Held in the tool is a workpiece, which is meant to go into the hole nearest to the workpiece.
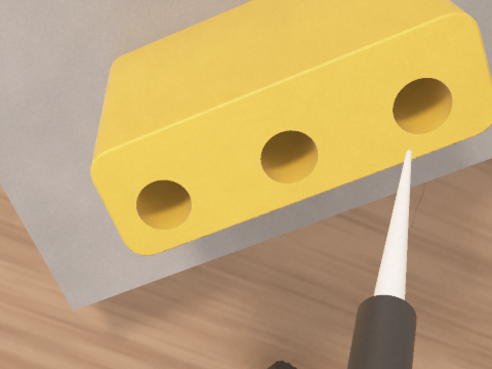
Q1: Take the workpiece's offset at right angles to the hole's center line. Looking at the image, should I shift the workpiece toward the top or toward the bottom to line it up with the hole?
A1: Shift it toward the top of the image.

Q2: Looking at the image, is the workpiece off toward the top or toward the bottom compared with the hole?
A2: It's off toward the bottom of the image.

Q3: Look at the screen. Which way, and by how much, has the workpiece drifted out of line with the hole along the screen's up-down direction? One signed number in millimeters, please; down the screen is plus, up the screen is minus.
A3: +6.8 mm

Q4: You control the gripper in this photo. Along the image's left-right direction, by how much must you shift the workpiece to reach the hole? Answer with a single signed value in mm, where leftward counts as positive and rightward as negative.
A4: -4.5 mm

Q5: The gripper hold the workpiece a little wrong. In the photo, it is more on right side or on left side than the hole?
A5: Left side

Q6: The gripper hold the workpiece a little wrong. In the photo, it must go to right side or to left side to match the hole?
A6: Right side

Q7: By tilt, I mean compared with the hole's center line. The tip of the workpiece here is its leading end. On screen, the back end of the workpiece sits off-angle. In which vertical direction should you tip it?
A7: Up

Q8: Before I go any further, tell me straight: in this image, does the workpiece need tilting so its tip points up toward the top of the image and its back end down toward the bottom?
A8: No

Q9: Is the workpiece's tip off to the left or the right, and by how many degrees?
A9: The right, 17°

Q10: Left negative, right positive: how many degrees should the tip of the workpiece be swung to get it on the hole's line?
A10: -17°

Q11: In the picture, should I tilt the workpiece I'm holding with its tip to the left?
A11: Yes
